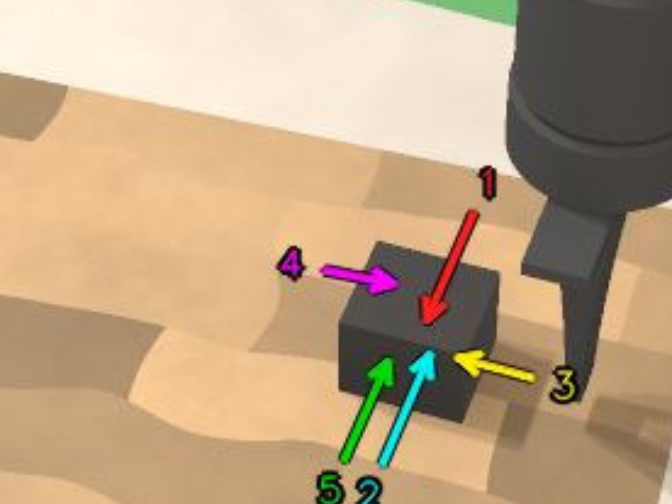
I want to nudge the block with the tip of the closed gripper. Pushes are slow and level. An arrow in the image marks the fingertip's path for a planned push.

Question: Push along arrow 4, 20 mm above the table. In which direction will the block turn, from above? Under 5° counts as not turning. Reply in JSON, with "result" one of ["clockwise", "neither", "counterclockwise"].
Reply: {"result": "clockwise"}
